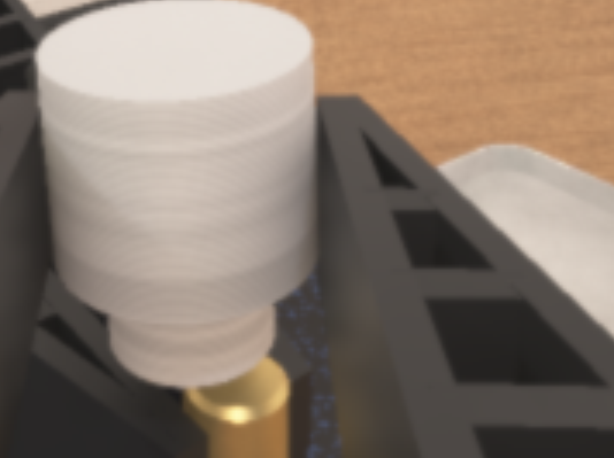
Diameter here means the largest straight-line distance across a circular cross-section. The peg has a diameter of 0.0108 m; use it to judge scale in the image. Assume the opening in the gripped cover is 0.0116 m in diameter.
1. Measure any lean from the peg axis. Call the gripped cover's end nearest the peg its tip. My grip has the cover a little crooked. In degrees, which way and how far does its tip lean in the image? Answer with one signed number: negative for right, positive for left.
-3°

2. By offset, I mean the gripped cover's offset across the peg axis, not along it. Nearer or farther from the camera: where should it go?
nearer

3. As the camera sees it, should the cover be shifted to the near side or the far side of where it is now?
the near side

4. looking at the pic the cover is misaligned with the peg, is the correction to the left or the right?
to the right

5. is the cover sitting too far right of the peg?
no
